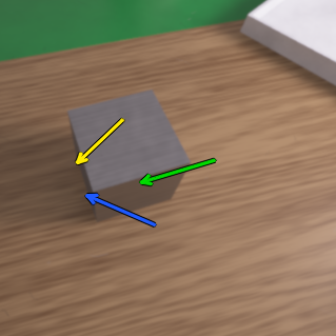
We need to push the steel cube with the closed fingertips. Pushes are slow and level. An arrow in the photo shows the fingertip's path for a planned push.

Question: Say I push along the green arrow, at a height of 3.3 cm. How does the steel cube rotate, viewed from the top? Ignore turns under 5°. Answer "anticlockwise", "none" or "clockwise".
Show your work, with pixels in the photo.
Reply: The push goes from [214, 160] to [141, 182].
In the photo, it goes mostly left.
The center of mass is at [123, 158]. Projected to the push's height, it's at [123, 152].
The push's line passes below the center of mass.
Pushing left, below the center of mass, turns it clockwise.
Answer: clockwise
